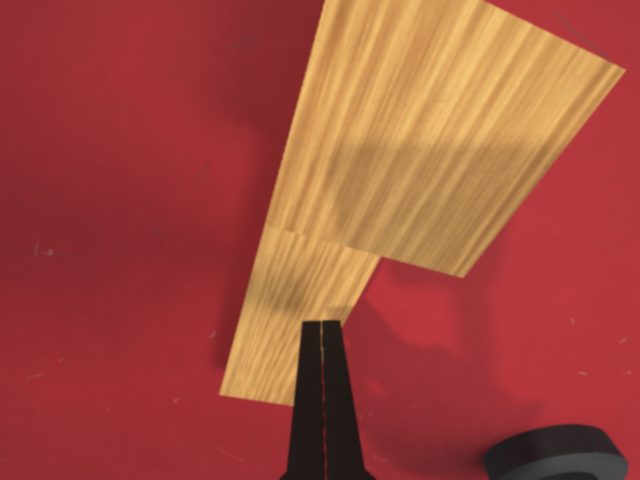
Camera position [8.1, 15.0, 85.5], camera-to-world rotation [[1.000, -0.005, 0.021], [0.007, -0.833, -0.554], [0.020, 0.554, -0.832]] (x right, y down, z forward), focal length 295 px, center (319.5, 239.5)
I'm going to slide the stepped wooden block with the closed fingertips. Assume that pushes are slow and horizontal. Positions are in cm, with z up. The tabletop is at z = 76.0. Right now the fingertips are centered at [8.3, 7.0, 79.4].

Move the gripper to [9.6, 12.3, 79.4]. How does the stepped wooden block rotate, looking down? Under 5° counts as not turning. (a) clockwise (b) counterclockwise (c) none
c
